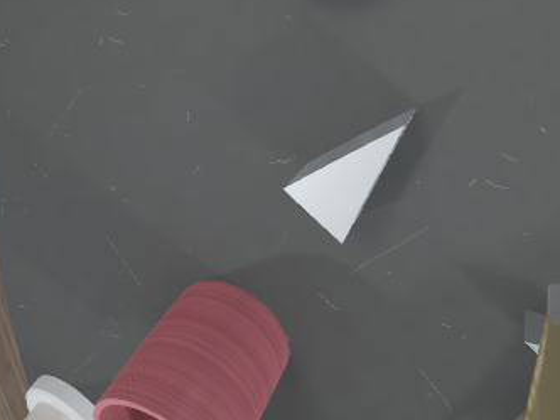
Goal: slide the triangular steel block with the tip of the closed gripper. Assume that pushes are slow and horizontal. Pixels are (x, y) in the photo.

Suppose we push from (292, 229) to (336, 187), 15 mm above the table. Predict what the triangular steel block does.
It slides along with almost no turn.
